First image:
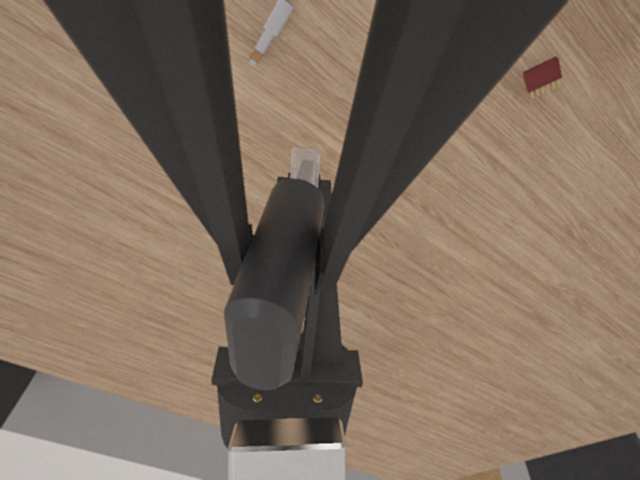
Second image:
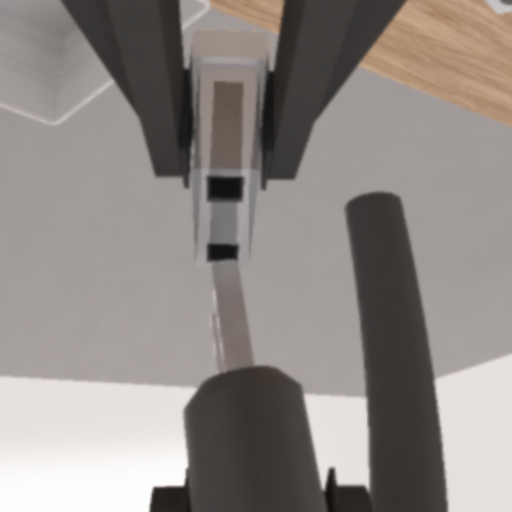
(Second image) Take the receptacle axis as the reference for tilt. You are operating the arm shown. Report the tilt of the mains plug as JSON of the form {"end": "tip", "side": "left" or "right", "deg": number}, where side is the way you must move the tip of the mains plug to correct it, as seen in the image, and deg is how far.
{"end": "tip", "side": "right", "deg": 10}

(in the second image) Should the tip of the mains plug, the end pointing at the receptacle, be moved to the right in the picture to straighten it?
Yes

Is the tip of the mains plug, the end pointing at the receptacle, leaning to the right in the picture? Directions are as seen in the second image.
No

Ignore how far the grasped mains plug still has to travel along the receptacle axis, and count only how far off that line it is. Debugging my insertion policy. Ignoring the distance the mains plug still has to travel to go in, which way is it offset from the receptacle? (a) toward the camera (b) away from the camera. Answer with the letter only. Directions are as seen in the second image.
b
